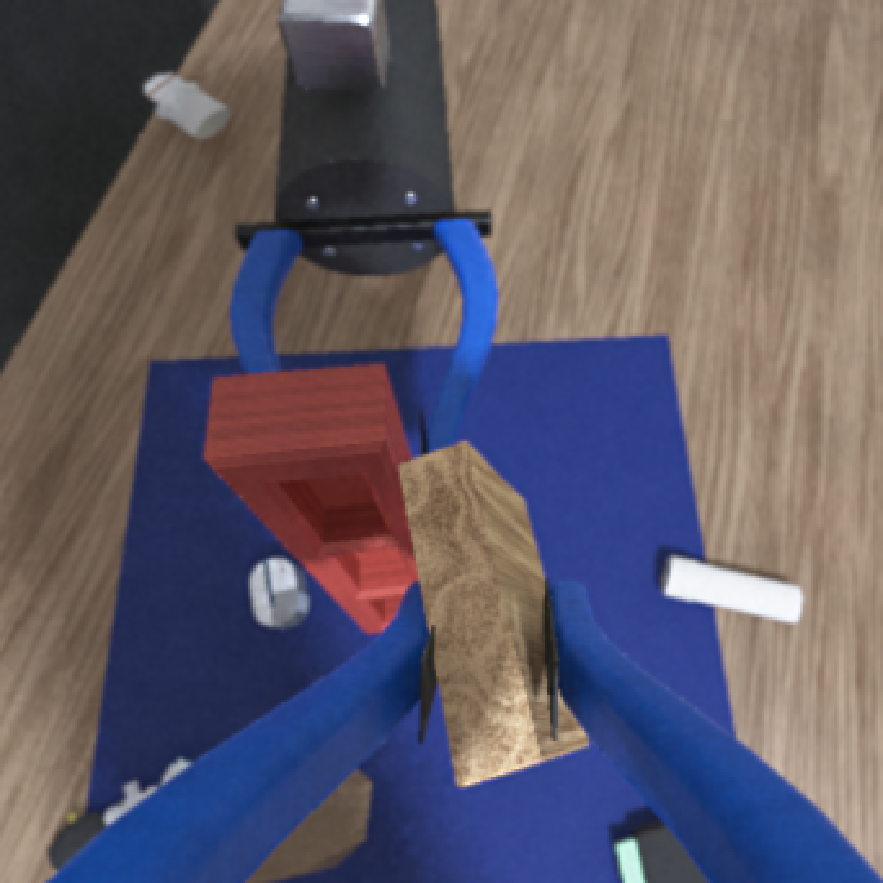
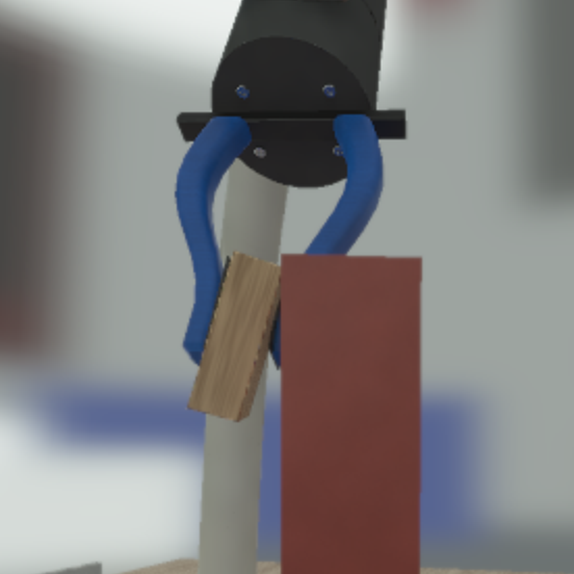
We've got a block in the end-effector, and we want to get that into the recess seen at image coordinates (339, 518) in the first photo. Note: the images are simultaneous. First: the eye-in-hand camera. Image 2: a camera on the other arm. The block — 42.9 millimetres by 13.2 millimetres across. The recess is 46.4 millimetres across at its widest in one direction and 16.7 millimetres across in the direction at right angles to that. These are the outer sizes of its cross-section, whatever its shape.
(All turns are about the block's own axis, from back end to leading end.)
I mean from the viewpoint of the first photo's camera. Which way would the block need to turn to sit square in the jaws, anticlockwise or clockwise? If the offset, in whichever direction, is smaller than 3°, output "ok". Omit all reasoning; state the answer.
Clockwise

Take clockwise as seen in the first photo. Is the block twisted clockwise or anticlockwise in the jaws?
Anticlockwise

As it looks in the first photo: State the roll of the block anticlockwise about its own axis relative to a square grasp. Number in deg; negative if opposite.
16

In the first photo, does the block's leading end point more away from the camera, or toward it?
Away

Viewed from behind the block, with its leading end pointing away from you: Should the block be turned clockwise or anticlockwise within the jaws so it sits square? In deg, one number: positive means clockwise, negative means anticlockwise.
16
